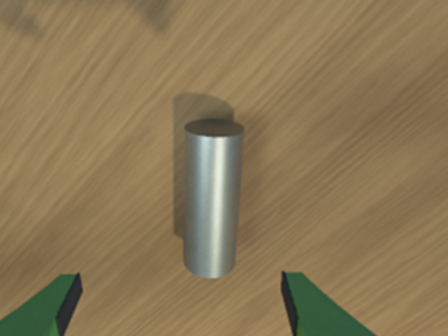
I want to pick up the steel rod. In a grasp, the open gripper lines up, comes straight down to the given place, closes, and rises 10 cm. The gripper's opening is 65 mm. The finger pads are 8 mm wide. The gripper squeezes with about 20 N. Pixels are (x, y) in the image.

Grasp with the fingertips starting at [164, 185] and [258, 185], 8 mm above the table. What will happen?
It's held firmly, and lifts cleanly.
